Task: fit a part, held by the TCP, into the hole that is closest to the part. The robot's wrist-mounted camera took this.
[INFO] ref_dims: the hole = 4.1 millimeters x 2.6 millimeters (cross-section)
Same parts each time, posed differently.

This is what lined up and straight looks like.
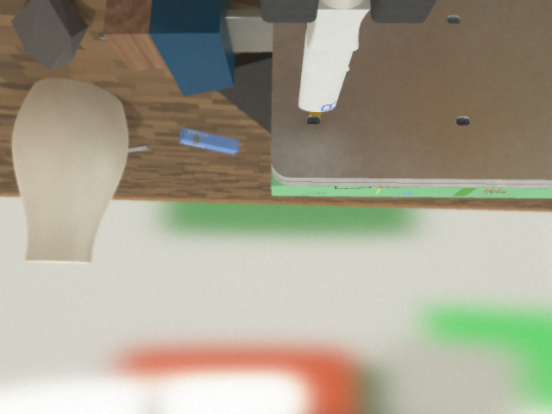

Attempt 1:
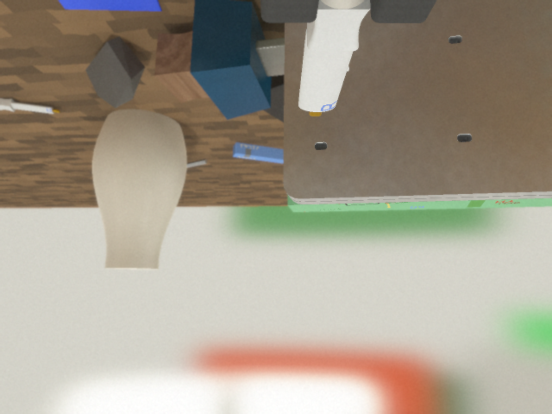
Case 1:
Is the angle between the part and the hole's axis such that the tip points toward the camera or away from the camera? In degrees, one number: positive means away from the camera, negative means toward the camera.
2
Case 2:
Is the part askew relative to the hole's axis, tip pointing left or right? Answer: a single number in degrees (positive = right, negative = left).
-10
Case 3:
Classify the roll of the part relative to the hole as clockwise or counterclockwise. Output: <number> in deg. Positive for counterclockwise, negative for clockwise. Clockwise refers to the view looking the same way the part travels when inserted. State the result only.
0
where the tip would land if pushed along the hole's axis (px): (320, 137)

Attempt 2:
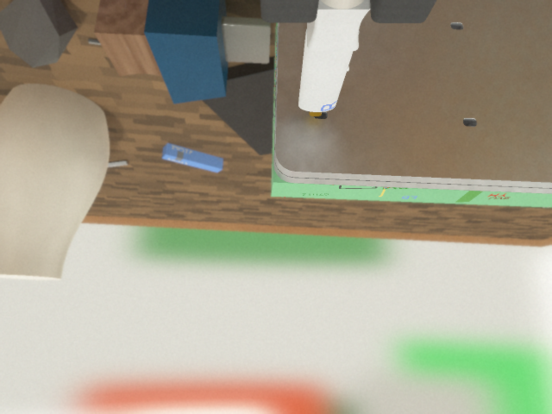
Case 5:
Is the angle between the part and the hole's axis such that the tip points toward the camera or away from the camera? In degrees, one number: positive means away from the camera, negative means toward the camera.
6
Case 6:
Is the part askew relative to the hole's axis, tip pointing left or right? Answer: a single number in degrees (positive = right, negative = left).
2
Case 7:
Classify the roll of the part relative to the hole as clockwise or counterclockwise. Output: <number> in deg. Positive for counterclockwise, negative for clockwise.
1
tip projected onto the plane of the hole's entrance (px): (314, 114)

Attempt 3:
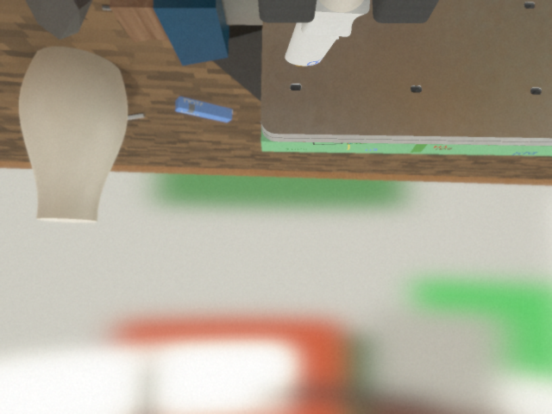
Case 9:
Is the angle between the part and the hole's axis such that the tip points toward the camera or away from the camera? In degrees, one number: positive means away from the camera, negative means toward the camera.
13
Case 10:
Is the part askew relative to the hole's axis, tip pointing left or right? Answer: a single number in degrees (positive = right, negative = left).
-6
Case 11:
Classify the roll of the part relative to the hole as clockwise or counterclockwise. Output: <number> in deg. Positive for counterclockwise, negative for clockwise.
0
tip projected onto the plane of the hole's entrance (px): (294, 102)

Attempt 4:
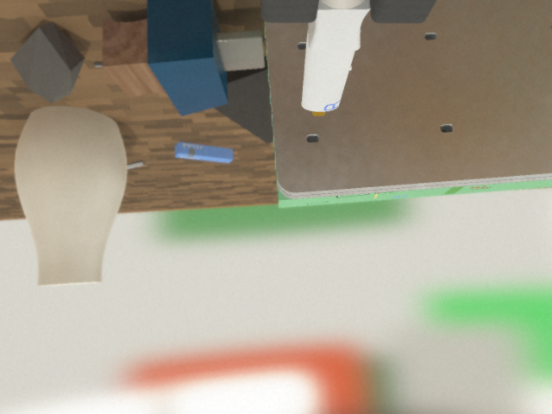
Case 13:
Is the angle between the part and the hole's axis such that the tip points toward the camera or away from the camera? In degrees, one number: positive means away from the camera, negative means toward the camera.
0
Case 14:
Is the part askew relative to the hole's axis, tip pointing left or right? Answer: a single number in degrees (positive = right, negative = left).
1
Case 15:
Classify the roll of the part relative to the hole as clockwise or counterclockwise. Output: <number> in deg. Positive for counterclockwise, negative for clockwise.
-5
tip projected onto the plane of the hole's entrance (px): (313, 134)

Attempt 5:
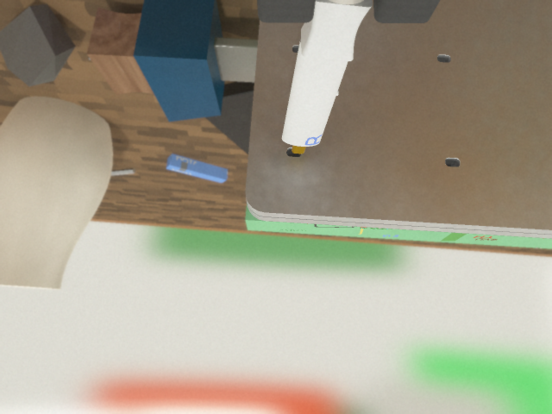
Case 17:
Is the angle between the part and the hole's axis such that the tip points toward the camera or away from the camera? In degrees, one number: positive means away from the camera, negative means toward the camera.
-11
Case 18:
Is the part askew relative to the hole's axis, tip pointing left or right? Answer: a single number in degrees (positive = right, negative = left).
-2
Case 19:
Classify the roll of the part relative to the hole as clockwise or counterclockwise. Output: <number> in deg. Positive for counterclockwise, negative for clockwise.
1
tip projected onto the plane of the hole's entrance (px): (297, 152)

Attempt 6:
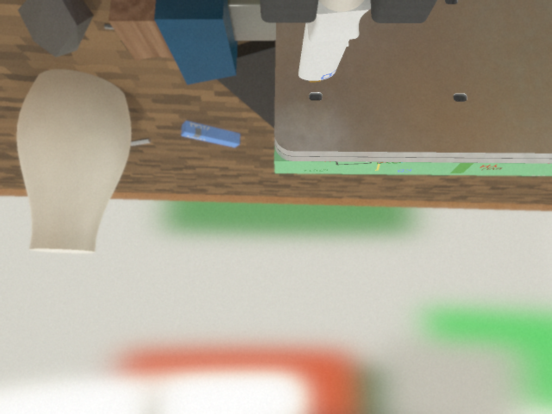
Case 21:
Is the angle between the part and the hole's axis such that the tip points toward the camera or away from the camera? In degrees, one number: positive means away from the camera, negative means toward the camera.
12
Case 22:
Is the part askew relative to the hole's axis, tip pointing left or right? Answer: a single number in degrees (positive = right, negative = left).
-2
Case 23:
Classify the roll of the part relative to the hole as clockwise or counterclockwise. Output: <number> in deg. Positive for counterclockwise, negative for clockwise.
5
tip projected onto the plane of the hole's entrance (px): (312, 92)

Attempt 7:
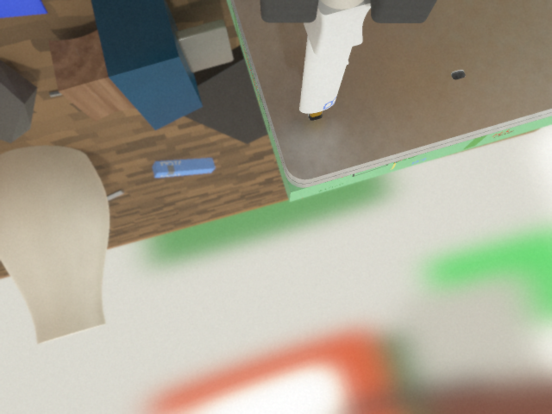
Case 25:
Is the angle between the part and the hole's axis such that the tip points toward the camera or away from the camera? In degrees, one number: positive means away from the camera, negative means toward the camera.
0
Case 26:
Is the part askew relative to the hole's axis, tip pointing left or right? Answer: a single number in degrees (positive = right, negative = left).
0
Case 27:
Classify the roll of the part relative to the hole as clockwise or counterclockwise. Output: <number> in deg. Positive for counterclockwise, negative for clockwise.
0
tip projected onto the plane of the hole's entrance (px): (314, 115)
